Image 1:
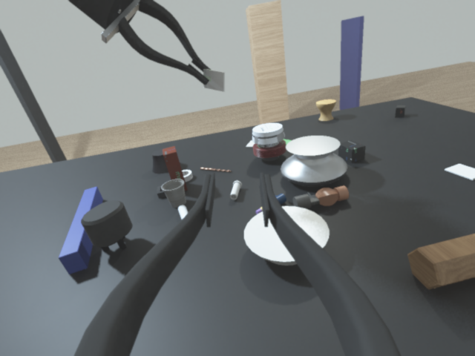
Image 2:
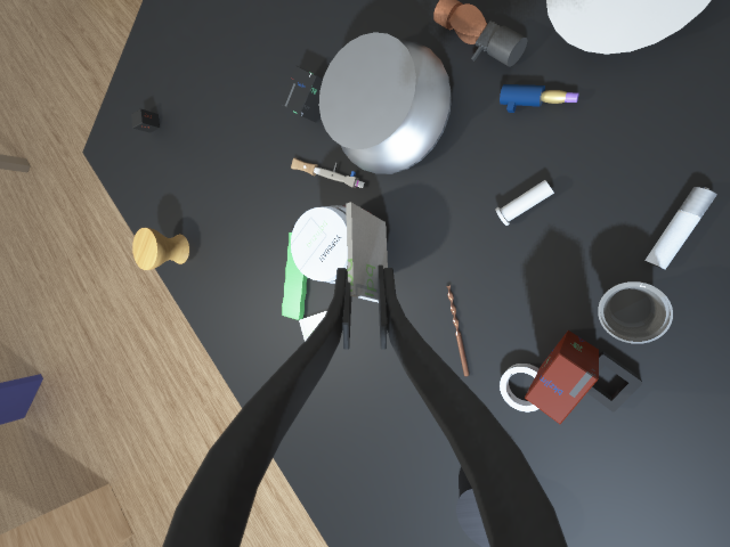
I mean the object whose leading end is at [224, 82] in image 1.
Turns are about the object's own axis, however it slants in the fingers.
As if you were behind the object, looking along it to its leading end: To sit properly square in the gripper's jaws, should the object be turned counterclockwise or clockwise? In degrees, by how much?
32° clockwise
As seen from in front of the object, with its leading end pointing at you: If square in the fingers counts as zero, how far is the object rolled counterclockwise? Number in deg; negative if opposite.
-32
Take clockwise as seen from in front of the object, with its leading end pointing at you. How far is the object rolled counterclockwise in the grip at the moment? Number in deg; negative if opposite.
-32
